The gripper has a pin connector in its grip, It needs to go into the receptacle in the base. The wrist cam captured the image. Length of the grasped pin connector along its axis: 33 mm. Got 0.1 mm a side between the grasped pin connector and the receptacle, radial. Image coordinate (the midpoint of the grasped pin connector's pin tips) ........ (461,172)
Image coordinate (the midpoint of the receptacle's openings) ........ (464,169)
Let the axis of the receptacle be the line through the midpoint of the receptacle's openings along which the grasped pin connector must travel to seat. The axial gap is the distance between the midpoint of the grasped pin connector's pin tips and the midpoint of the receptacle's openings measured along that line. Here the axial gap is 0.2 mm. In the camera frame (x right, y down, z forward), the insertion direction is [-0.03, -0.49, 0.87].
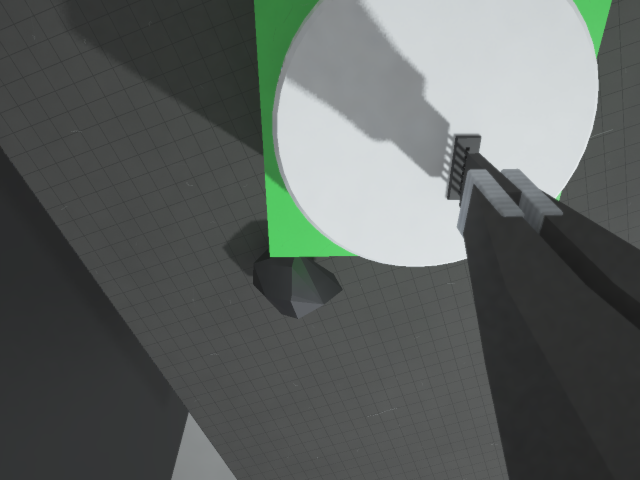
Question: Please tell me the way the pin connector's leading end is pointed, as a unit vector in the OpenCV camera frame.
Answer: [-0.07, -0.49, 0.87]

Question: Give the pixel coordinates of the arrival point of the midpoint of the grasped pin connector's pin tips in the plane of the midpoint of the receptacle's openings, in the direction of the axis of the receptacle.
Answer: (461,172)

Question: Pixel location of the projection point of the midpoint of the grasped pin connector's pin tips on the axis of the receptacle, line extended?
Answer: (464,169)

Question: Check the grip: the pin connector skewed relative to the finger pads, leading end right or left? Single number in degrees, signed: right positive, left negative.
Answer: 0

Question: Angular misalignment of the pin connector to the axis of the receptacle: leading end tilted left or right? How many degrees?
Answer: Left, 3 deg

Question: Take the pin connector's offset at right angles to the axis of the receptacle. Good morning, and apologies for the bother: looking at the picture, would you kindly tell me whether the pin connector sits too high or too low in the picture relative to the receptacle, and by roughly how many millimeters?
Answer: Too low, by 0.8 mm

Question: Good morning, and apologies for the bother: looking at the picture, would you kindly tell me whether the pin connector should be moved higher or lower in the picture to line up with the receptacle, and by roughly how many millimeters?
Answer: Higher, by 0.8 mm
